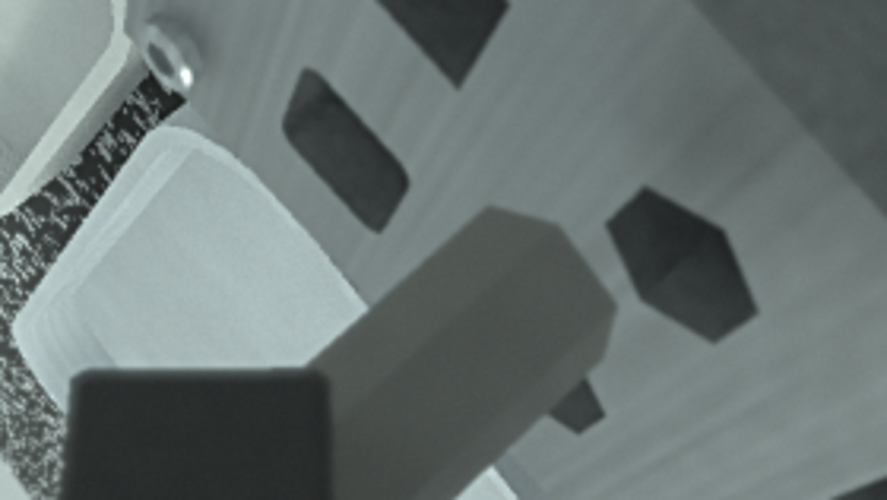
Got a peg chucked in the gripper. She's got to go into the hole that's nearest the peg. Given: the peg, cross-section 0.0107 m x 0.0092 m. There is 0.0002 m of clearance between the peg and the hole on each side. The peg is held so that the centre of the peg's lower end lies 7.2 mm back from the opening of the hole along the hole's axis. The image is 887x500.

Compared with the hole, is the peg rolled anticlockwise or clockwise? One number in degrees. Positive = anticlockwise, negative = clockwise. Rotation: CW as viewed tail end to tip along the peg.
19
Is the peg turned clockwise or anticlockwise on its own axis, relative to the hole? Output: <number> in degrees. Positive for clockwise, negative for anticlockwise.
-19
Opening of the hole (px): [679, 267]
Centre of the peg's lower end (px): [546, 283]
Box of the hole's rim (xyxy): [608, 189, 756, 341]
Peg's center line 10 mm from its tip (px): [421, 397]
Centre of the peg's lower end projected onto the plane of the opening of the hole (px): [632, 205]
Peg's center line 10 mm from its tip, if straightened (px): [421, 397]
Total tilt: 0 degrees
